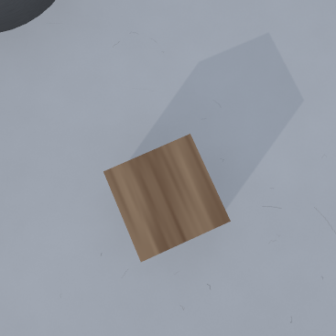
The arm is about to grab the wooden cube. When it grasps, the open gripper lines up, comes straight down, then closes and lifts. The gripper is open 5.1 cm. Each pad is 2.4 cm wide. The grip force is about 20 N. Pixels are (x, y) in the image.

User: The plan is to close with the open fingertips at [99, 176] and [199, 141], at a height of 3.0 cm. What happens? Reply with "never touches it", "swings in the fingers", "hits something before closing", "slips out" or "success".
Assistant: success
